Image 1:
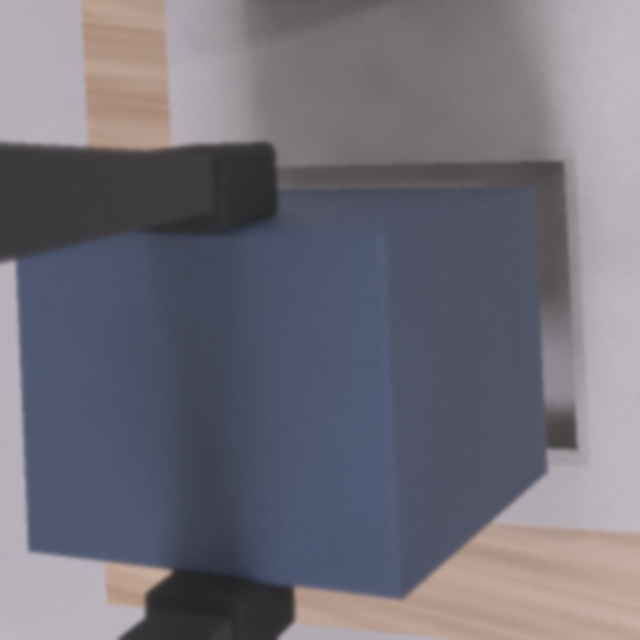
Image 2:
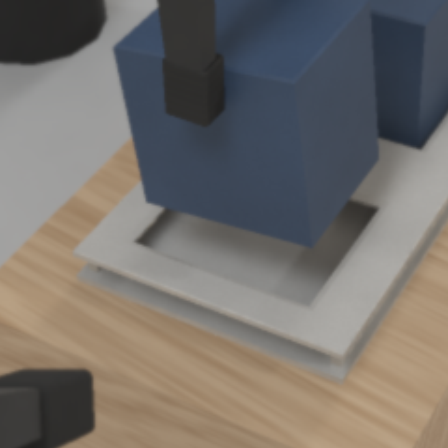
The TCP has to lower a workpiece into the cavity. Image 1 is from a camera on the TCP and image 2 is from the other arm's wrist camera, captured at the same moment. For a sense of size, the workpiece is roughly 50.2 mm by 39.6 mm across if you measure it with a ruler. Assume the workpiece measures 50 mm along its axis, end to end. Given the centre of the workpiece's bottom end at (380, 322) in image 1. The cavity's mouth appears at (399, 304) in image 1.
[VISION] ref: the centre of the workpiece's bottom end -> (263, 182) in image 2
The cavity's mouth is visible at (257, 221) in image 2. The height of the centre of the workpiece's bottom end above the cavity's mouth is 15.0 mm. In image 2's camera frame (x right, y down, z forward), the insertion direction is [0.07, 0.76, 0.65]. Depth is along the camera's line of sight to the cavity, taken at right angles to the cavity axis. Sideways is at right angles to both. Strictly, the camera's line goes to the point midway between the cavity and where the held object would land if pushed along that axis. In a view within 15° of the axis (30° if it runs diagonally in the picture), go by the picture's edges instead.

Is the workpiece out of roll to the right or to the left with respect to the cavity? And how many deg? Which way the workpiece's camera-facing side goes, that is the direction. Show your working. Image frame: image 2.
Across its leading end, its midline runs from (187, 163) to (344, 203)
Matched to the cavity, that would run from (187, 163) to (344, 203)
So it's rolled about 0°
Final answer: 0°
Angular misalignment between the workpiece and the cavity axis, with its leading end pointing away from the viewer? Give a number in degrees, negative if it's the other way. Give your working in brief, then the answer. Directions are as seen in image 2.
Leading end at (263, 182)
30 mm back along its center line: (250, 89)
If it were straight, that would be at (259, 91)
The difference has a component of 2.7 px away from the viewer
At about 2.28 px/mm, that's 2.7 / 2.28 = 1.2 mm
Its back end leans asin(1.2 / 30) = 2° that way, so its leading end points toward the viewer
Final answer: -2
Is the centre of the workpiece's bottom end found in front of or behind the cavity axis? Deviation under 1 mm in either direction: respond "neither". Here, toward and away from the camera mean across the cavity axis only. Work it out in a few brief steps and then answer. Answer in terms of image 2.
Image 2: leading end at (263, 182), cavity at (257, 221)
Image 1: leading end at (380, 322), cavity at (399, 304)
Let g be the gap along the axis, d the offset away from image 2's camera, and s the offset to the right in image 2
s ≈ 2.0 mm
In image 2 it looks 10.4 mm out along the axis: 0.75 g + 0.66 d = 10.4
In image 1 it looks 1.1 mm across the axis (down is positive): -1.0 d - 0.09 s = 1.1
Solving: g = 15.0 mm, d = -1.3 mm
Final answer: in front
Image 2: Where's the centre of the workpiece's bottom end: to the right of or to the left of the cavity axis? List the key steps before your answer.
Leading end at (263, 182), cavity at (257, 221)
Gap along the axis ≈ 15.0 mm
Pushed straight in, it lands at (264, 224)
Its miss has a component of 7.2 px to the right
Scale that way ≈ 3.6 px/mm
Offset = 7.2 / 3.6 = 2.0 mm
Final answer: right
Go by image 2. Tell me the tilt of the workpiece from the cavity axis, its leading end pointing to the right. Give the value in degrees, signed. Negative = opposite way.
4
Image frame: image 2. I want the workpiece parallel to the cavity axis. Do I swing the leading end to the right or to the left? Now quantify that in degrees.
left, 4°
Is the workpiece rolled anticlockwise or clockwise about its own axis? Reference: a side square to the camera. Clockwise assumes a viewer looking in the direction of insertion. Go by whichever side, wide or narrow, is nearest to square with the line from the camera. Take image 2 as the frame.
clockwise
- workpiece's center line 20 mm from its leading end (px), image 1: (315, 350)
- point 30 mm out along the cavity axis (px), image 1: (325, 341)
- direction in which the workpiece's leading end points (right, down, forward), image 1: [0.42, -0.01, 0.91]
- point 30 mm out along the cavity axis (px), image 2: (253, 136)
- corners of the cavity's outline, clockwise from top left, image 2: (213, 151), (380, 204), (308, 303), (132, 239)
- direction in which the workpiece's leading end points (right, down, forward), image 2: [0.14, 0.78, 0.61]
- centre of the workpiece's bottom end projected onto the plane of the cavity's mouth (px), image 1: (413, 305)
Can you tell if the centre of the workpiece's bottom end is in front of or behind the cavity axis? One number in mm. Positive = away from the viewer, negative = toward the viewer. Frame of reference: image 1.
-2.1
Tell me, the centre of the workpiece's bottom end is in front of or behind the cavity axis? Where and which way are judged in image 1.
in front
